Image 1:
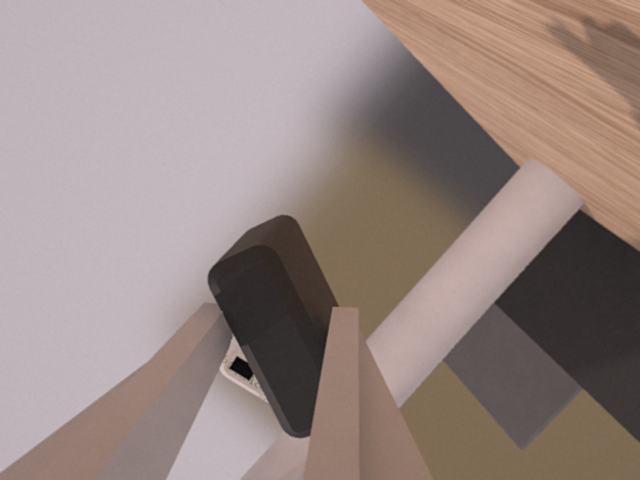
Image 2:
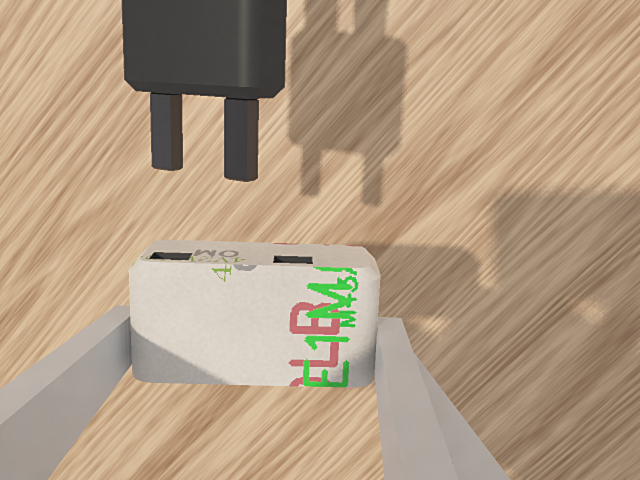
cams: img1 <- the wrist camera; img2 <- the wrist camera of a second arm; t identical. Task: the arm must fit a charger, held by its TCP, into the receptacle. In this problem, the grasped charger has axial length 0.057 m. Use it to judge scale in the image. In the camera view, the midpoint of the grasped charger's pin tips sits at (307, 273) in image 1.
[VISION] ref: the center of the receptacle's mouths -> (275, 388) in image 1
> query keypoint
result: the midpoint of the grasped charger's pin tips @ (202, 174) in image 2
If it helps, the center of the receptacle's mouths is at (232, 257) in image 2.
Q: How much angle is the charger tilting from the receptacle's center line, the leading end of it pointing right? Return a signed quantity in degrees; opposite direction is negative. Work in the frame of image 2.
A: 0
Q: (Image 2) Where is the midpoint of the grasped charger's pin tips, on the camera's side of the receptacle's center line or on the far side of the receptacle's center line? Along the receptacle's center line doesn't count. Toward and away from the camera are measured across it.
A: Far side
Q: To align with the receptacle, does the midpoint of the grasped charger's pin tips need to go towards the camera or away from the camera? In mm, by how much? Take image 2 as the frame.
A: 38 mm towards
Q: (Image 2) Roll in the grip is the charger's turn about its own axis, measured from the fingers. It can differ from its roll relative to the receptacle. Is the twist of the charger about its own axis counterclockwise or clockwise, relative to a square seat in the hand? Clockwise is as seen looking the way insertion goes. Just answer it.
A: Counterclockwise
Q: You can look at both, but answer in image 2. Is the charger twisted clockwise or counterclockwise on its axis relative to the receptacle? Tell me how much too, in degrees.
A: 33 degrees clockwise
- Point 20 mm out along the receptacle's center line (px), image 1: (264, 419)
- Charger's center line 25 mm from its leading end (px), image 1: (297, 299)
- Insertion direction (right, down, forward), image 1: [0.07, -0.20, 0.98]
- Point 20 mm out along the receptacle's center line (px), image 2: (232, 146)
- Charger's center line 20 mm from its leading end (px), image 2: (202, 85)
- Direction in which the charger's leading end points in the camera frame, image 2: [-0.04, 0.97, 0.25]
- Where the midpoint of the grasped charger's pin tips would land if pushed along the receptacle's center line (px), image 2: (203, 213)
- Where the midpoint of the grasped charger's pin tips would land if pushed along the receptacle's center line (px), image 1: (310, 264)
